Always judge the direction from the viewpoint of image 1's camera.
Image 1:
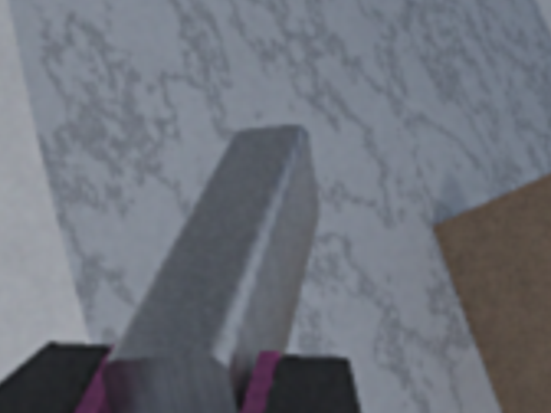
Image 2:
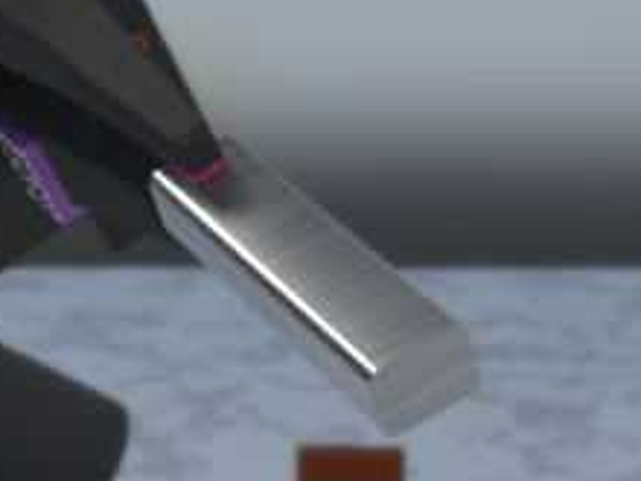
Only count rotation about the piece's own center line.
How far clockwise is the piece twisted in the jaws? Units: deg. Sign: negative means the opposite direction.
-6.8
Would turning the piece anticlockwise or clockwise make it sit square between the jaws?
Clockwise
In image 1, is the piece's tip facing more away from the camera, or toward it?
Away
